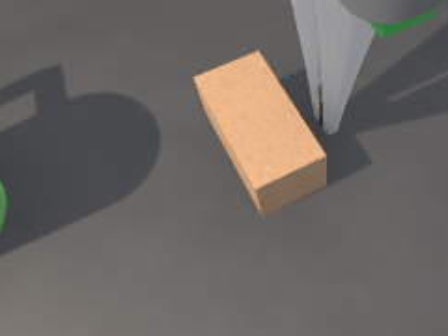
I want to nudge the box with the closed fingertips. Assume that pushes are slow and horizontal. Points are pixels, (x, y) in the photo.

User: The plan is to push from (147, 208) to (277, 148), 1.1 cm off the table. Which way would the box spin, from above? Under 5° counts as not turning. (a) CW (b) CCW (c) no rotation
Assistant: b

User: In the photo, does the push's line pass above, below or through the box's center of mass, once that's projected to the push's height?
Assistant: Below it

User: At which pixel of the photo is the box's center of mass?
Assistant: (260, 131)

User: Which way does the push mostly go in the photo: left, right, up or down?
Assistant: right
